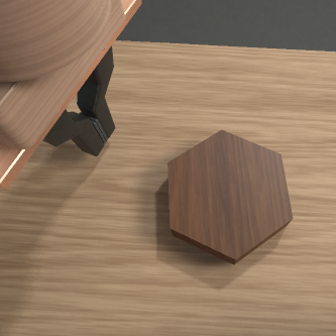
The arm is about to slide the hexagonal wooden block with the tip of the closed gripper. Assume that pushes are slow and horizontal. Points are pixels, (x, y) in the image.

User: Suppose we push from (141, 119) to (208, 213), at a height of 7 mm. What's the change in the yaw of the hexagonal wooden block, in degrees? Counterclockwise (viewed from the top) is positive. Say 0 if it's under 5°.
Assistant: 37
